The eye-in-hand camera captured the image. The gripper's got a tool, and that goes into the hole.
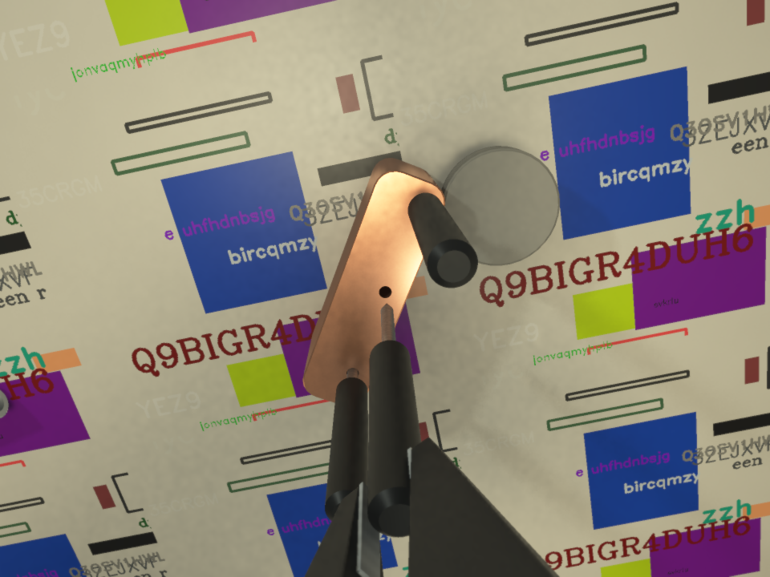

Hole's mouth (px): (385, 292)
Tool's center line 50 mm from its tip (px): (390, 374)
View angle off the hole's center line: 20°
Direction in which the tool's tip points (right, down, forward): [-0.02, -0.34, 0.94]
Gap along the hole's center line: 9.4 mm
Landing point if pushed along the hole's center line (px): (385, 294)
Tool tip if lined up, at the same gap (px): (386, 301)
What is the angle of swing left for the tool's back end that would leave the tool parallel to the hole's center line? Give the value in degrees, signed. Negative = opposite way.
-1
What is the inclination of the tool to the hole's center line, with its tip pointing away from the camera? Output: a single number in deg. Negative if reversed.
-1
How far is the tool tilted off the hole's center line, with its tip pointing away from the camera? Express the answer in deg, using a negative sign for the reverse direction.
-1
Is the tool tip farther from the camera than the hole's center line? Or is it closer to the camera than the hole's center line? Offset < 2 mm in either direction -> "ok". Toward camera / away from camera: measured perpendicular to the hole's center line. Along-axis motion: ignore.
ok
